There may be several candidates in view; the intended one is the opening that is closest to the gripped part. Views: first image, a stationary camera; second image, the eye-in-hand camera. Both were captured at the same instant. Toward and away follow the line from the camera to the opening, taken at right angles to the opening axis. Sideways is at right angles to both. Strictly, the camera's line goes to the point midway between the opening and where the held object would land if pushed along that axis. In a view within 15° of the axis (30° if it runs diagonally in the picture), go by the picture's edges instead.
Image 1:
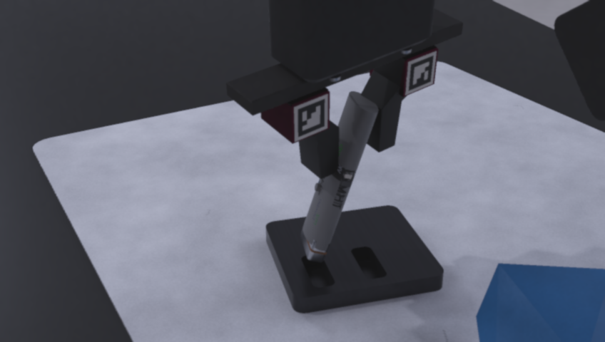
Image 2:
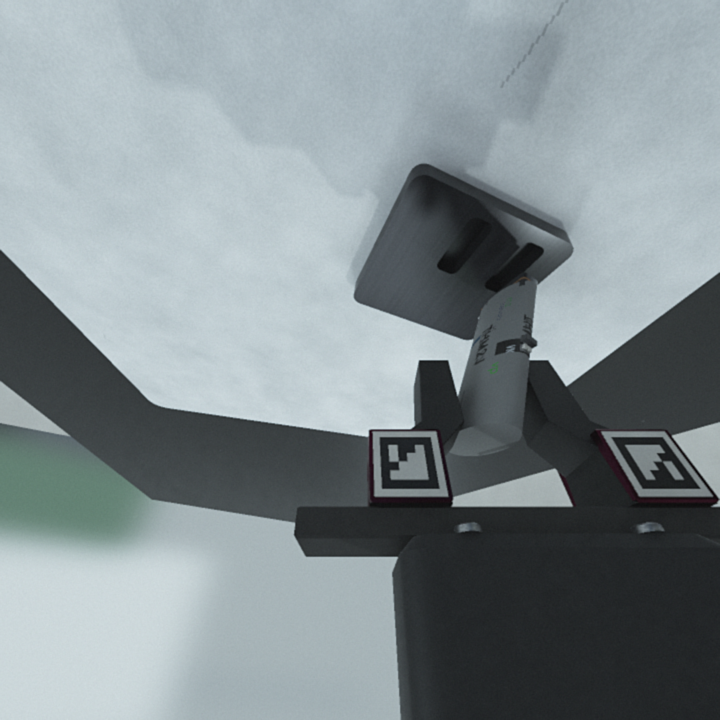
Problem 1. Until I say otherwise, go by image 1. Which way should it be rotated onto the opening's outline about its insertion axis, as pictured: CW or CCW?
CCW

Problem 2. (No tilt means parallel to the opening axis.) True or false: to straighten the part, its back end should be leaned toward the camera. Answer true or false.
true

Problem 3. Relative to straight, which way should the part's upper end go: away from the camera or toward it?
Its upper end should go toward the camera.

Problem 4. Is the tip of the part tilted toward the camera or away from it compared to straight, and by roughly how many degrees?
Toward the camera, 5.2°

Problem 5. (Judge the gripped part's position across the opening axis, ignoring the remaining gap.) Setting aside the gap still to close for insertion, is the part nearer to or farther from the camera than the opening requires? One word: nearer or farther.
farther

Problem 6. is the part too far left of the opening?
yes

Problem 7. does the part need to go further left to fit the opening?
no

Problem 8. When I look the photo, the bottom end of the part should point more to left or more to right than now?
right

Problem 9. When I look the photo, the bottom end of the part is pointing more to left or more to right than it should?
left

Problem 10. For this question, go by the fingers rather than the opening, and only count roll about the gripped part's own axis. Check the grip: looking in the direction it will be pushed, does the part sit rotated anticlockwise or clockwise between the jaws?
It sits rotated clockwise between the jaws.

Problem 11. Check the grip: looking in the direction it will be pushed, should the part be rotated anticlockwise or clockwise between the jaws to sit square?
It should be rotated anticlockwise between the jaws.

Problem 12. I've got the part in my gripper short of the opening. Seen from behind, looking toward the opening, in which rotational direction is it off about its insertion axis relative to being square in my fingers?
Clockwise
